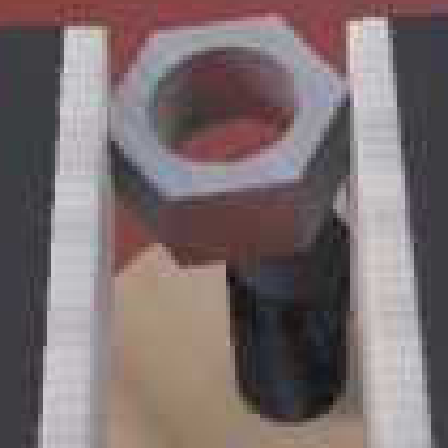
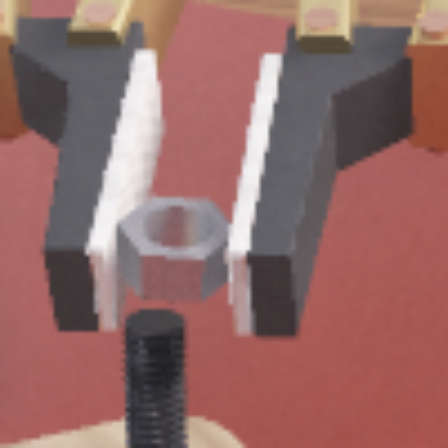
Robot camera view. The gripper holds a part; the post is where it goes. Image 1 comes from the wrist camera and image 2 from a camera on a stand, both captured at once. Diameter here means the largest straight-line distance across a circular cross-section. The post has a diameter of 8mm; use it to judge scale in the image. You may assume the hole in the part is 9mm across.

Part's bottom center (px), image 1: (236, 177)
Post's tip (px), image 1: (287, 244)
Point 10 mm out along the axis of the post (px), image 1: (286, 171)
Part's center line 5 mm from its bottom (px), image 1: (227, 124)
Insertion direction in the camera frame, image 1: [-0.04, 0.54, 0.84]
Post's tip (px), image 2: (154, 319)
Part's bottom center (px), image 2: (175, 272)
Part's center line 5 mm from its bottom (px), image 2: (176, 239)
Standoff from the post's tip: 7.1 mm
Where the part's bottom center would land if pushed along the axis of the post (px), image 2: (176, 325)
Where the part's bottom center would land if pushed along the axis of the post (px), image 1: (239, 228)

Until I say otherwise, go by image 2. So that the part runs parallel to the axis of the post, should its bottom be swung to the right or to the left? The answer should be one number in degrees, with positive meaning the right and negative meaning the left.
3

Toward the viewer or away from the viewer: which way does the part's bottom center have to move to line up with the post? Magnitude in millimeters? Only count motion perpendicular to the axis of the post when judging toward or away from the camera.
Away, 1.7 mm

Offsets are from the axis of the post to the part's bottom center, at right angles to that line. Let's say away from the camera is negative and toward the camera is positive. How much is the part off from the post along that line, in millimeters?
+1.7 mm

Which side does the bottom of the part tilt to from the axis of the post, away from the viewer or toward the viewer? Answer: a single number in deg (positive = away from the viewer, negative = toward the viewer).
13
